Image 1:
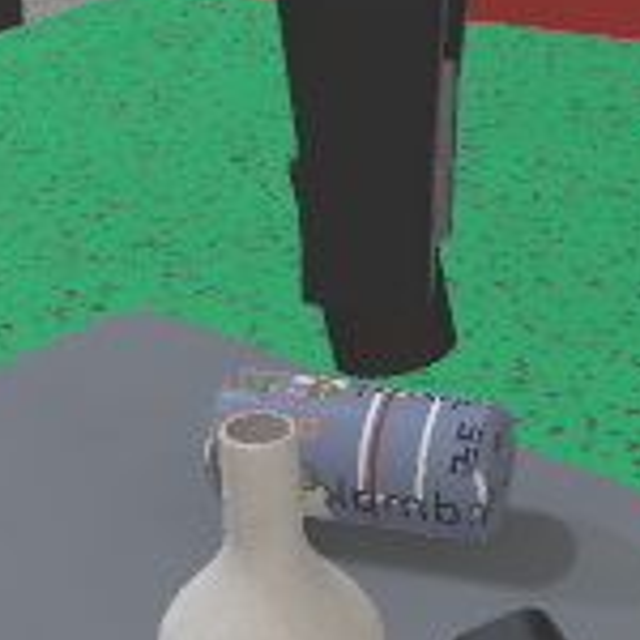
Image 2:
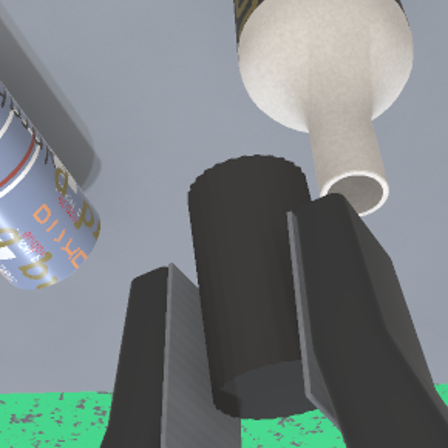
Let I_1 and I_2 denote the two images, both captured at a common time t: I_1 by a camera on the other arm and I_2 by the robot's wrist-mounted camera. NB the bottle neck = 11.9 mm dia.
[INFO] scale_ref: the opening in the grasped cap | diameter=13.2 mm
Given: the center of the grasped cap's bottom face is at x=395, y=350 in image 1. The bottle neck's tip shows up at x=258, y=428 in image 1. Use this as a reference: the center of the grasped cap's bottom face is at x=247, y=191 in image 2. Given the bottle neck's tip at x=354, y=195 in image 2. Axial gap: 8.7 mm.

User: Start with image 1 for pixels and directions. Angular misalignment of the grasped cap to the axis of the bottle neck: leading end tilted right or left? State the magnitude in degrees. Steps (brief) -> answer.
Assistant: Leading end at x=395, y=350
10 mm back along its center line: x=382, y=289
If it were straight, that would be at x=394, y=289
The difference has a component of 12.5 px left
At about 6.84 px/mm, that's 12.5 / 6.84 = 1.8 mm
Its rear end leans asin(1.8 / 10) = 10° that way, so its leading end points right
So: right, 10°

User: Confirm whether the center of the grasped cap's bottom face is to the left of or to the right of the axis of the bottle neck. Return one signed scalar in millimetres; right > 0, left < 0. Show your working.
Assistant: Leading end at x=395, y=350, bottle neck at x=258, y=428
Gap along the axis ≈ 8.7 mm
Pushed straight on, it lands at x=396, y=402
Its miss has a component of 139.4 px right
Scale that way ≈ 6.68 px/mm
Offset = 139.4 / 6.68 = 20.9 mm
So: 20.9

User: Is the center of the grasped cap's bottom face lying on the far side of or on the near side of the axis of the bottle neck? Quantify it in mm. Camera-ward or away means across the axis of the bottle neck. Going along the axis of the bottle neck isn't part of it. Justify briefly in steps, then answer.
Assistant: Image 1: leading end at x=395, y=350, bottle neck at x=258, y=428
Image 2: leading end at x=247, y=191, bottle neck at x=354, y=195
Let g be the gap along the axis, d the offset away from image 1's camera, and s the offset to the right in image 1
s ≈ 20.9 mm
In image 1 it looks 10.4 mm out along the axis: 0.88 g + 0.47 d - 0.02 s = 10.4
In image 2 it looks -16.0 mm across the axis (right is positive): -0.88 d - 0.48 s = -16.0
Solving: g = 8.7 mm, d = 6.8 mm
So: far side, 6.8 mm
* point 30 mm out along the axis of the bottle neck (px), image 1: x=247, y=239
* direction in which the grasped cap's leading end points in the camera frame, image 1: [0.23, 0.89, 0.40]
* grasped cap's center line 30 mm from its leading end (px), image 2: x=282, y=380
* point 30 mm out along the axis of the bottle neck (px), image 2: x=387, y=349
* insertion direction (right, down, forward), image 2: [-0.04, -0.62, 0.79]
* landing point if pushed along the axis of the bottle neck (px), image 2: x=244, y=151
